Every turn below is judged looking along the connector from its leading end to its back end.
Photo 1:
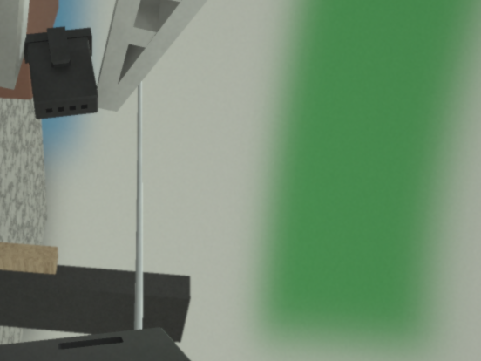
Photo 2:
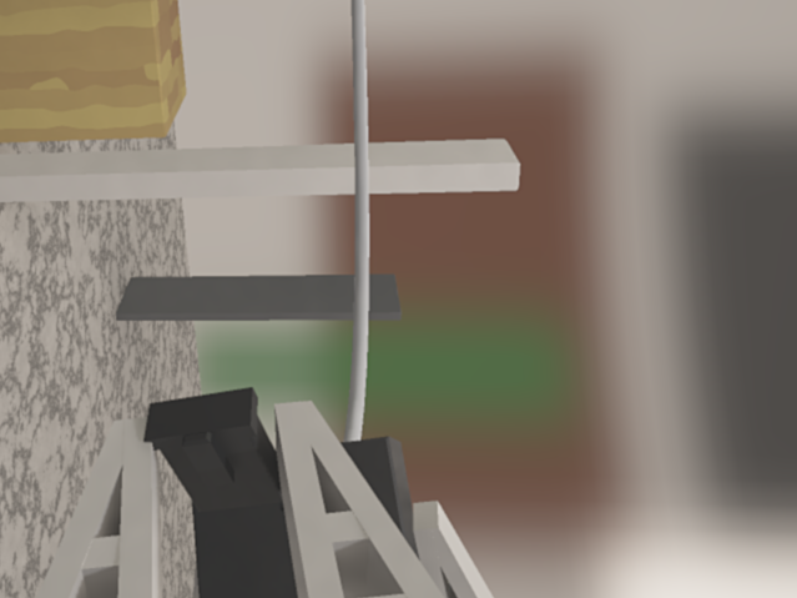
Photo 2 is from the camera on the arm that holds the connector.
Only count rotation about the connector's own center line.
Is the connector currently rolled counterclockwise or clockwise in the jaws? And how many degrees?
9 deg counterclockwise
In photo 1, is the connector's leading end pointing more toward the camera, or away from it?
toward
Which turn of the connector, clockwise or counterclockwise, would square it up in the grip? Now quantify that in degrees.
9 deg clockwise
